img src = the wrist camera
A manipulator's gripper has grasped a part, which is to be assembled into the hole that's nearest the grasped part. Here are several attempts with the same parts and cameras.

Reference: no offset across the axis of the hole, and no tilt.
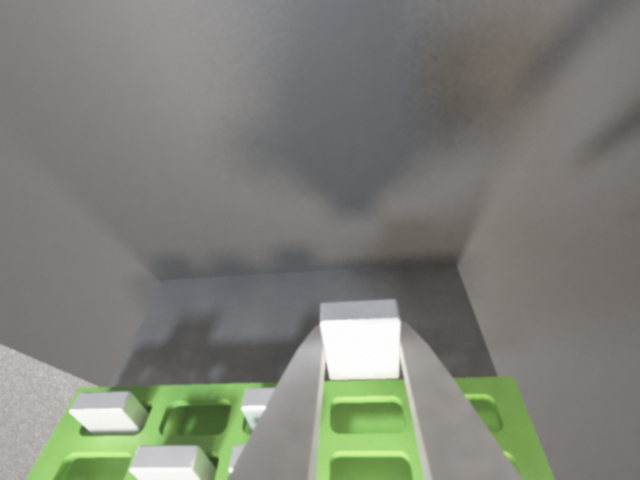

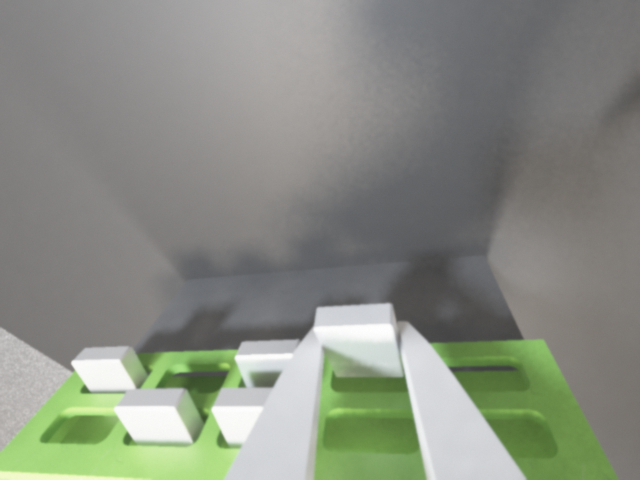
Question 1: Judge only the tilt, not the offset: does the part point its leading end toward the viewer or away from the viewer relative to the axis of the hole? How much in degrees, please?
Away, 15°

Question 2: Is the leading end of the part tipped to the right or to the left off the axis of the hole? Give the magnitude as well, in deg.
Right, 5°

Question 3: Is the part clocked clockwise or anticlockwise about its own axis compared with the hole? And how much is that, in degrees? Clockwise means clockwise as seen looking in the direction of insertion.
Clockwise, 2°
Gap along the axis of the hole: 7.9 mm

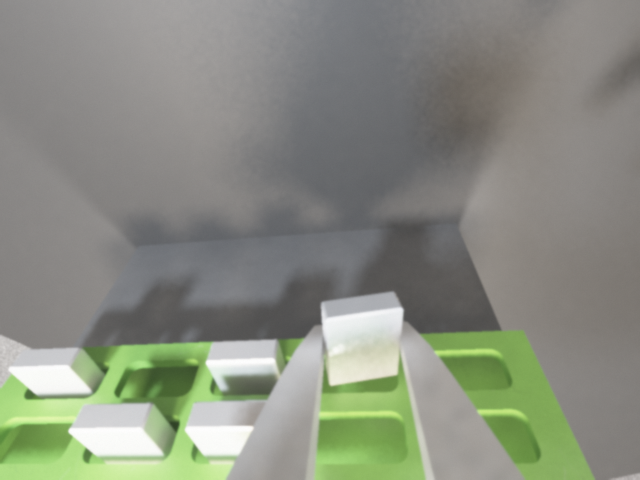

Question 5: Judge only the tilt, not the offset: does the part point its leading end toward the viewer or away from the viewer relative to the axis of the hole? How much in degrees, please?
Toward, 6°

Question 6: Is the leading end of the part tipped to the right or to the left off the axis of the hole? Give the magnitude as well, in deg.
Left, 3°

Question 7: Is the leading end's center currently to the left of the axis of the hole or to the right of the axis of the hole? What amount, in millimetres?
Right, 3.1 mm

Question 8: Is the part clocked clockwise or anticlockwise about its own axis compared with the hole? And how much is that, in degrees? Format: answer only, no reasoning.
Anticlockwise, 11°
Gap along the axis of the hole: 1.5 mm

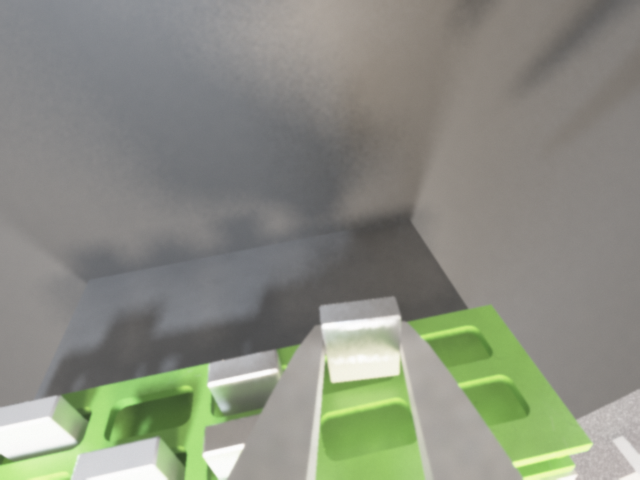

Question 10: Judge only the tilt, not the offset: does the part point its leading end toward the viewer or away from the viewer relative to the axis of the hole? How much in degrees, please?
0°

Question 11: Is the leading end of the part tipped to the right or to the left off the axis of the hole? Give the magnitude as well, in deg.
Right, 1°

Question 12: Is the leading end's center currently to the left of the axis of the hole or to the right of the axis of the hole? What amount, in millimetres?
Right, 5.0 mm

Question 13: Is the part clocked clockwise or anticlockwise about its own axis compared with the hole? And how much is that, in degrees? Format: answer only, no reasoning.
Clockwise, 6°
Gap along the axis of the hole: 4.9 mm

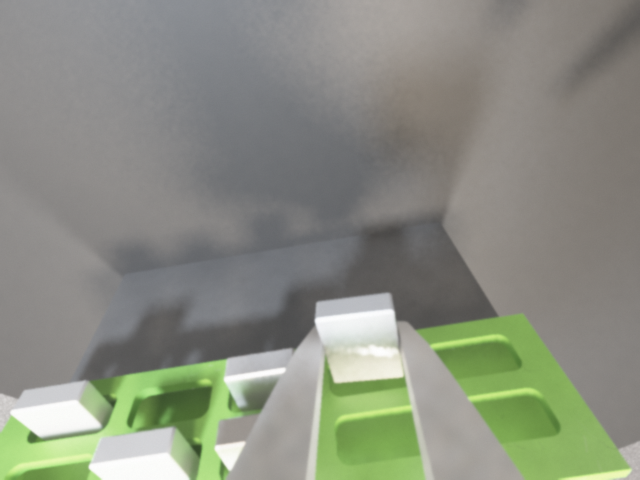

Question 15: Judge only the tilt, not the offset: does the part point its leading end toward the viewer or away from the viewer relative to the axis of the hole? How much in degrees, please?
Toward, 4°

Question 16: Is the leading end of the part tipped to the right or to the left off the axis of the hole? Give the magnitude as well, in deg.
Right, 4°

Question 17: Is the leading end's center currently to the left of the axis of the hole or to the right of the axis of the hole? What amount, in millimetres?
Left, 0.9 mm

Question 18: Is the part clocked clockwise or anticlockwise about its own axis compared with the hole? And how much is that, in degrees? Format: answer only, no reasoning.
Clockwise, 7°
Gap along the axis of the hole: 4.4 mm

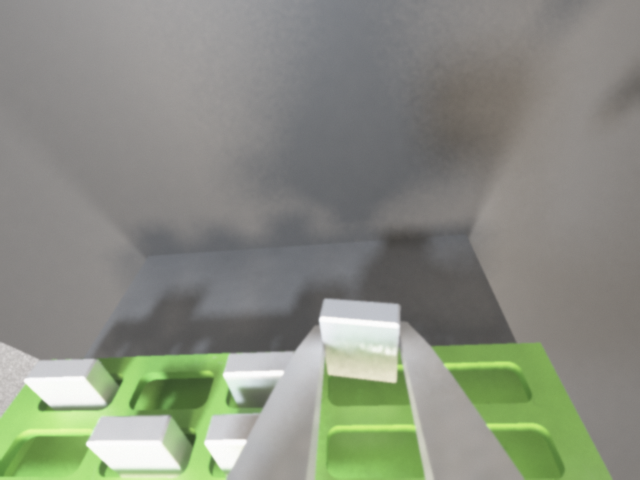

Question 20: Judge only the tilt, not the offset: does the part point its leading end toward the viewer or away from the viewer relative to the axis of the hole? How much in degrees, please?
Away, 2°

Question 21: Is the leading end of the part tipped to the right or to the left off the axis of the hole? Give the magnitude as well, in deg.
Left, 1°

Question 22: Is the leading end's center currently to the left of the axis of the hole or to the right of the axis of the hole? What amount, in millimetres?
Left, 2.9 mm

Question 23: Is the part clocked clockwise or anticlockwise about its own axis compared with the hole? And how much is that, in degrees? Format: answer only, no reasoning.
Clockwise, 9°
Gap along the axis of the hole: 4.7 mm

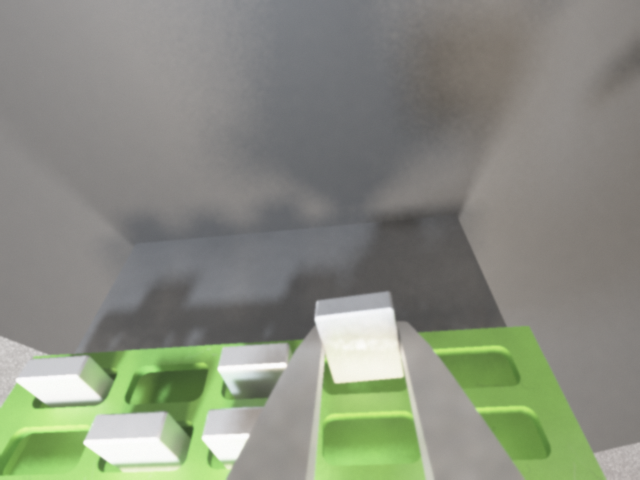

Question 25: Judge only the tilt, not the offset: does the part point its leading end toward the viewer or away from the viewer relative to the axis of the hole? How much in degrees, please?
Toward, 10°

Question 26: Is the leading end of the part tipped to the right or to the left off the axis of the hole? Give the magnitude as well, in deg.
Right, 6°

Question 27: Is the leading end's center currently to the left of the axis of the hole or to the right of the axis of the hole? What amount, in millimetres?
Right, 1.7 mm

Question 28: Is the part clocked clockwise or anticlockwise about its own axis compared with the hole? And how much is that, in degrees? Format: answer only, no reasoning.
Clockwise, 2°
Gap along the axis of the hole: 3.8 mm

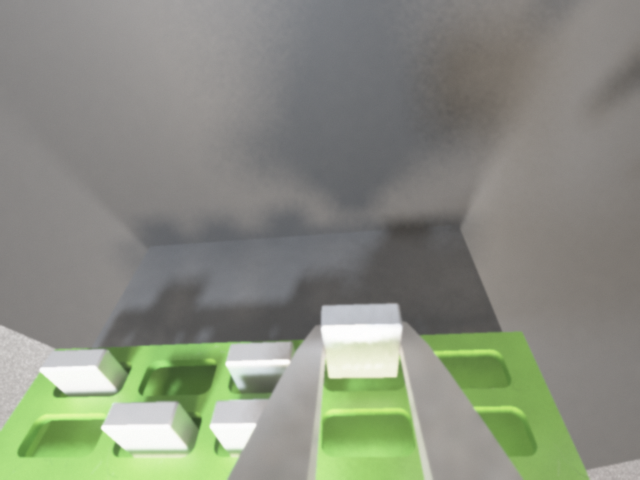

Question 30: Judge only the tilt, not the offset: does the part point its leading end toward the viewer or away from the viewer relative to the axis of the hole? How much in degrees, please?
Away, 3°

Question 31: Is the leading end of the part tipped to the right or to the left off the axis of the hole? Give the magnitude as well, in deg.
Left, 2°

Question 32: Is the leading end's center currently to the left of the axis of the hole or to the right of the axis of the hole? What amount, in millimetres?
Left, 0.3 mm

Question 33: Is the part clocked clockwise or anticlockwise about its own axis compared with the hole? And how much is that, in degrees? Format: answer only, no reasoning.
0°
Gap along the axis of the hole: 10.0 mm
